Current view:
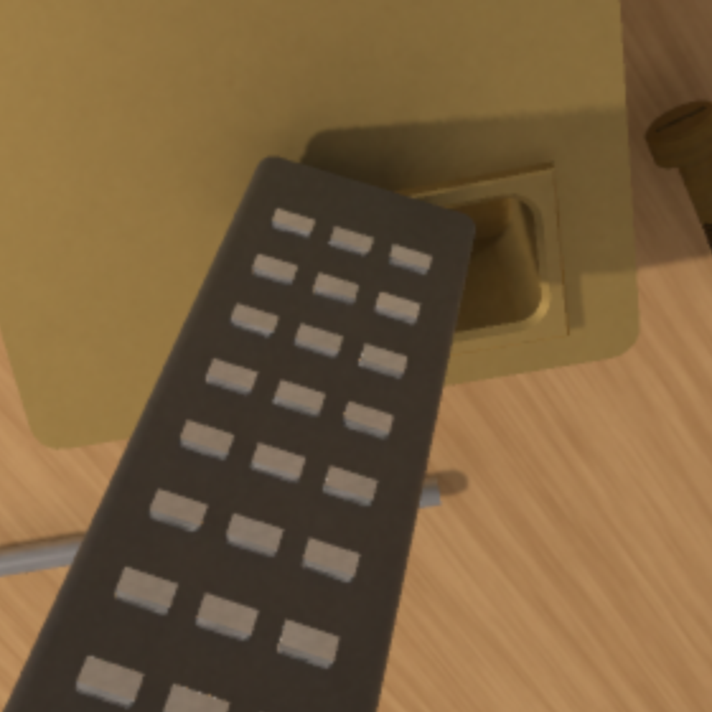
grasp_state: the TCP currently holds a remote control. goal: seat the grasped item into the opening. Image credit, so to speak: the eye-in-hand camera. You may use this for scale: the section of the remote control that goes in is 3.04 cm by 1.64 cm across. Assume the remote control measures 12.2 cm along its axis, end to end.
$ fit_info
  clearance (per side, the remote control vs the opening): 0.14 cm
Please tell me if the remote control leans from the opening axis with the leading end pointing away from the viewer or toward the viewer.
toward

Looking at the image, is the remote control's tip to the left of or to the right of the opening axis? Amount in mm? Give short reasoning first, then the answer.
Leading end at (353, 236), opening at (420, 280)
Gap along the axis ≈ 5.6 mm
Pushed straight in, it lands at (351, 220)
Its miss has a component of 57.6 px to the left
Scale that way ≈ 7.24 px/mm
Offset = 57.6 / 7.24 = 8.0 mm
Answer: 8.0 mm left

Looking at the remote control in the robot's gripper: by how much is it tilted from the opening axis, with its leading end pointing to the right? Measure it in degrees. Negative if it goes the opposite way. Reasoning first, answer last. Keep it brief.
Leading end at (353, 236)
50 mm back along its center line: (284, 443)
If it were straight, that would be at (377, 417)
The difference has a component of 96.9 px to the left
At about 9.11 px/mm, that's 96.9 / 9.11 = 10.6 mm
Its back end leans asin(10.6 / 50) = 12° that way, so its leading end points to the right
Answer: 12

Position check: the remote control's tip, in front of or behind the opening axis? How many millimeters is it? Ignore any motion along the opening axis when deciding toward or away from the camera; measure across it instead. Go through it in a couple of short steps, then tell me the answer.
Leading end at (353, 236), opening at (420, 280)
Gap along the axis ≈ 5.6 mm
Pushed straight in, it lands at (351, 220)
Its miss has a component of 72.8 px toward the viewer
Scale that way ≈ 6.57 px/mm
Offset = 72.8 / 6.57 = 11.1 mm
Answer: 11.1 mm in front

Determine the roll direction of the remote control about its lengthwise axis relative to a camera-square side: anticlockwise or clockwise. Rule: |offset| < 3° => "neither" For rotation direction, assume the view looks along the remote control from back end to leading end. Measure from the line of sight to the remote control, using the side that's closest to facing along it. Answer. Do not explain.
neither

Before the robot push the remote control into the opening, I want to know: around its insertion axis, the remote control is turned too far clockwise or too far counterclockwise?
Too far clockwise

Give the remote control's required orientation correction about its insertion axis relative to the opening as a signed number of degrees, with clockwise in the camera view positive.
-25°
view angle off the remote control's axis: 29°
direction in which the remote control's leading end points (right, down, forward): [0.25, -0.60, 0.76]
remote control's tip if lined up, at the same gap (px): (423, 297)
